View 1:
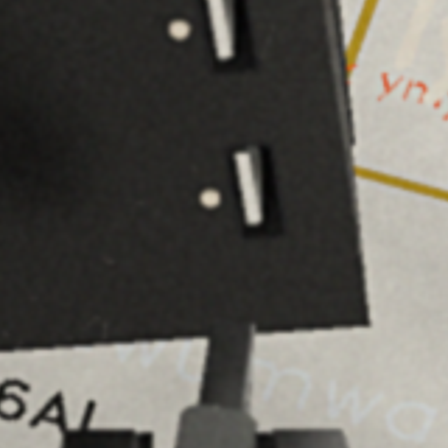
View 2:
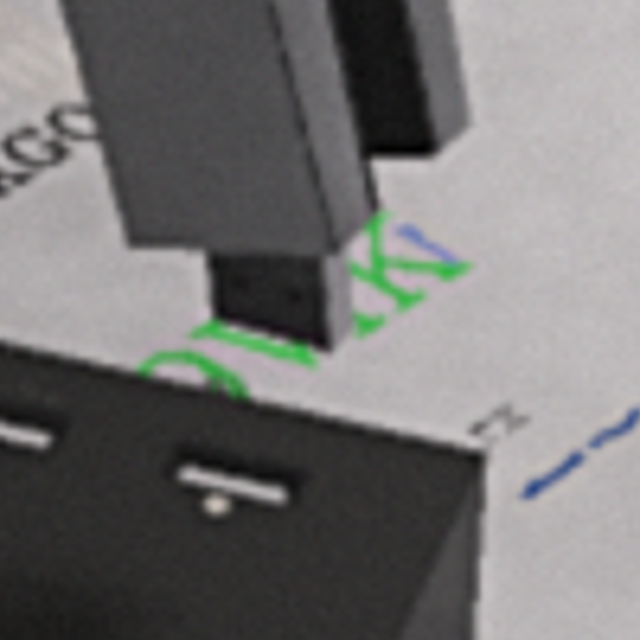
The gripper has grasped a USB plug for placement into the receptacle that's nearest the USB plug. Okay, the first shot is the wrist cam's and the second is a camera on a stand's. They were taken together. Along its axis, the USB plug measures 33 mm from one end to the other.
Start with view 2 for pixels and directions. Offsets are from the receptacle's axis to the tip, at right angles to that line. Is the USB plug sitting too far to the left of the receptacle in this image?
No

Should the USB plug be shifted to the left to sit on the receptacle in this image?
Yes

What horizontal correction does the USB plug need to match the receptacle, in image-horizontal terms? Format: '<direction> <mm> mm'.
left 4 mm

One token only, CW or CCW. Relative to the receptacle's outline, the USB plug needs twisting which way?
CCW

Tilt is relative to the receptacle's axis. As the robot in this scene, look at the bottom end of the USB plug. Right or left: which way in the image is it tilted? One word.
right

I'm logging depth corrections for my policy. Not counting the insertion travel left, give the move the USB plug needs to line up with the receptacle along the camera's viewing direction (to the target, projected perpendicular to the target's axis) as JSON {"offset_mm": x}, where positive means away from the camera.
{"offset_mm": 4}

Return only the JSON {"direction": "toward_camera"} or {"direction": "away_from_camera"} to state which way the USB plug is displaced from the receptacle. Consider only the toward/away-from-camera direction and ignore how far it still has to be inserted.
{"direction": "toward_camera"}

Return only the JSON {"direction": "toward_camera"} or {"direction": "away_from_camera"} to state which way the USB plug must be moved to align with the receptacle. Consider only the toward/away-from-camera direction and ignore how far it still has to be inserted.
{"direction": "away_from_camera"}
